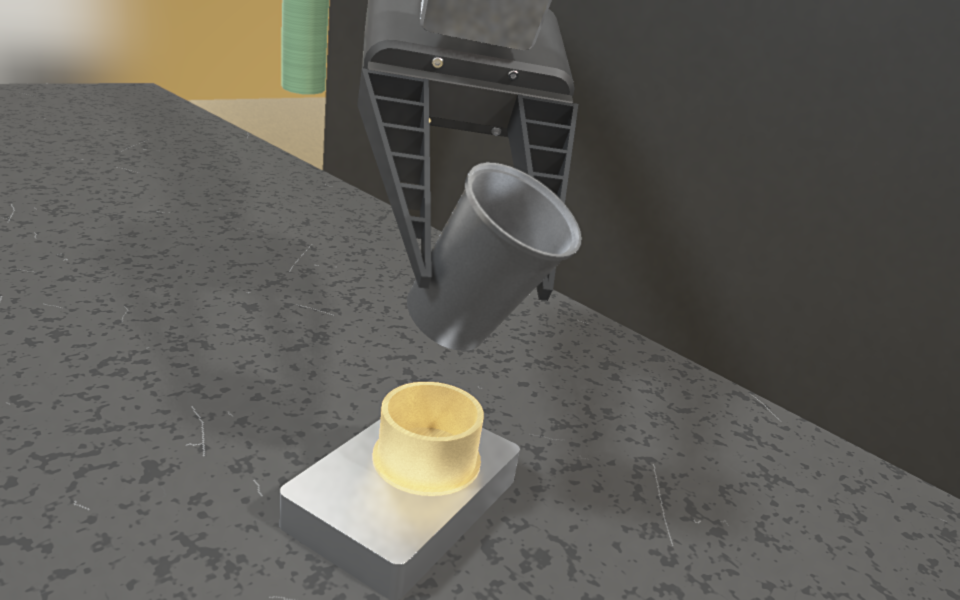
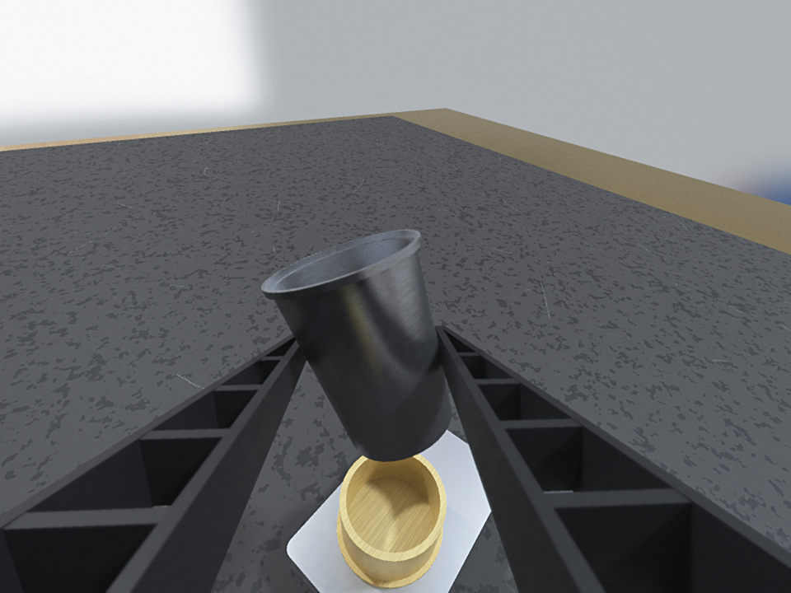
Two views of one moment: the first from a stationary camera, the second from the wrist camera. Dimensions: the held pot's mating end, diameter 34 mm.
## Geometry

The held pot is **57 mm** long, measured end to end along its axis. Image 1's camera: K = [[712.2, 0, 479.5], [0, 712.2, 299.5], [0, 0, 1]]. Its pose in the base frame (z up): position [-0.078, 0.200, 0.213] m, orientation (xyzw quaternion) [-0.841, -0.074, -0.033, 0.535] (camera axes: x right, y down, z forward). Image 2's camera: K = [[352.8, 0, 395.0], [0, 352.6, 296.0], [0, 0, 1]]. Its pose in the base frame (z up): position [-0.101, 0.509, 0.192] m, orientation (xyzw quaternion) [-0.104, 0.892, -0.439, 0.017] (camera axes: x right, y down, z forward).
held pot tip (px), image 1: [447, 315]
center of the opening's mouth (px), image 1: [433, 409]
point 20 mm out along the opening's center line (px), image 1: [438, 368]
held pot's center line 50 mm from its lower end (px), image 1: [515, 222]
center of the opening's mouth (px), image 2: [393, 496]
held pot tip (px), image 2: [401, 419]
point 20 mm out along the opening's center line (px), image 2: [396, 472]
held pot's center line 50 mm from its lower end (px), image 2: [349, 279]
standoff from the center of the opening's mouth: 46.6 mm
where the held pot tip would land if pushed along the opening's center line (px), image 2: [392, 484]
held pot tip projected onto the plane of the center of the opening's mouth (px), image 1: [434, 416]

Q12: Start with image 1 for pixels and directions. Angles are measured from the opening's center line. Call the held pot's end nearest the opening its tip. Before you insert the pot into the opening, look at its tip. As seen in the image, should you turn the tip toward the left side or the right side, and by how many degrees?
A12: The right side, 22 degrees

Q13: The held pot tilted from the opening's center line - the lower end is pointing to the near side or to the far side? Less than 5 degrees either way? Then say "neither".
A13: far side

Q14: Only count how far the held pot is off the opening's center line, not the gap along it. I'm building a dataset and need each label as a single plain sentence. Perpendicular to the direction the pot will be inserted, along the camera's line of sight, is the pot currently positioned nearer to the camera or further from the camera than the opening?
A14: It is positioned nearer to the camera.

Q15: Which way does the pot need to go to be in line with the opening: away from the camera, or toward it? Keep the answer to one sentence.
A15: It needs to go away from the camera.
